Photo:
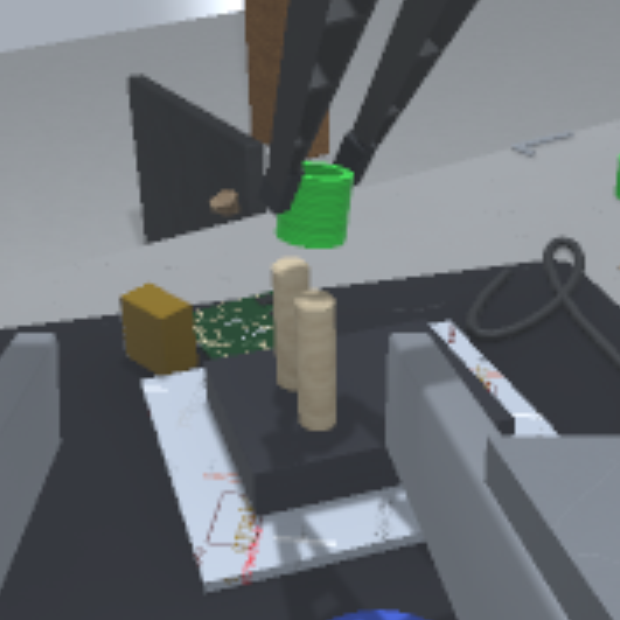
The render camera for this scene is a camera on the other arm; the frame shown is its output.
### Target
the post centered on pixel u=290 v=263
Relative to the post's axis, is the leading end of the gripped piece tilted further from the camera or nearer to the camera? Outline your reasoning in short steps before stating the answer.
If it were straight, the gripped piece would be seen about 65° from end-on
It's seen about 73° from end-on
Its top leans 73 - 65 = 8° further from the camera, so its leading end points nearer to the camera
Answer: nearer

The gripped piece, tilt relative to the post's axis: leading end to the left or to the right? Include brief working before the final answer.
Leading end at [310, 237]
20 mm back along its center line: [317, 176]
If it were straight, that would be at [308, 178]
The difference has a component of 8.8 px to the right
At about 3.27 px/mm, that's 8.8 / 3.27 = 2.7 mm
Its top leans asin(2.7 / 20) = 8° that way, so its leading end points to the left
Answer: left

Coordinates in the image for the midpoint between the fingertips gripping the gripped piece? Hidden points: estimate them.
[309, 190]

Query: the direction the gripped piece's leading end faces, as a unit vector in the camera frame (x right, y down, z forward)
[-0.07, 0.95, 0.31]

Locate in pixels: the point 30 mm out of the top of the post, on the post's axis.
[286, 179]

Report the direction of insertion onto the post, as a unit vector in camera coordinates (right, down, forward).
[0.07, 0.90, 0.43]

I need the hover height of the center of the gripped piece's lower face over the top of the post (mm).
13.4

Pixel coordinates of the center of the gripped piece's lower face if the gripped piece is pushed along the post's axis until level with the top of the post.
[311, 275]
